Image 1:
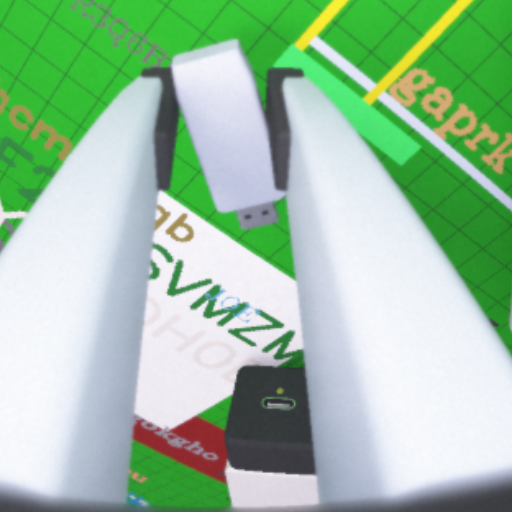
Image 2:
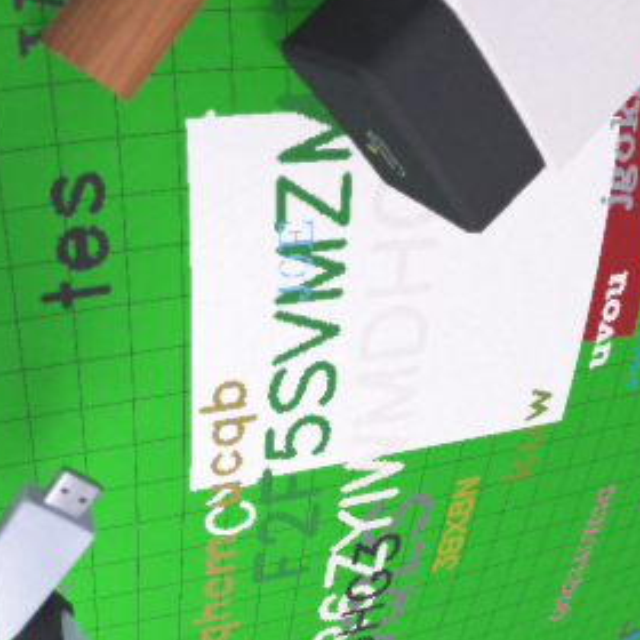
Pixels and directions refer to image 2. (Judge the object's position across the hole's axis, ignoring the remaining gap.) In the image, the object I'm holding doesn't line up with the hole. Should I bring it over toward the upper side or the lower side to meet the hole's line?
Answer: upper

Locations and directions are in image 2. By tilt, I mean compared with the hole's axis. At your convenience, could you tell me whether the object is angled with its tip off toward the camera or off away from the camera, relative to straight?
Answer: Toward

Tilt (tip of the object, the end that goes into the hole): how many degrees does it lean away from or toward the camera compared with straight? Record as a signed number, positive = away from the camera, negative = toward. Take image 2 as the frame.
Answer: -7°

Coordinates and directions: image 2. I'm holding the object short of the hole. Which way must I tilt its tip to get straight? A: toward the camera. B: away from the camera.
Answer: B

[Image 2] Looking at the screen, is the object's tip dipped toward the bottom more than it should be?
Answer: No

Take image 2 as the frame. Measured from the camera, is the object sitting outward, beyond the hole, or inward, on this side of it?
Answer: Inward

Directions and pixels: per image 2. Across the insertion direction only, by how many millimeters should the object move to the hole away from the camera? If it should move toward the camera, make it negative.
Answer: +2.7 mm
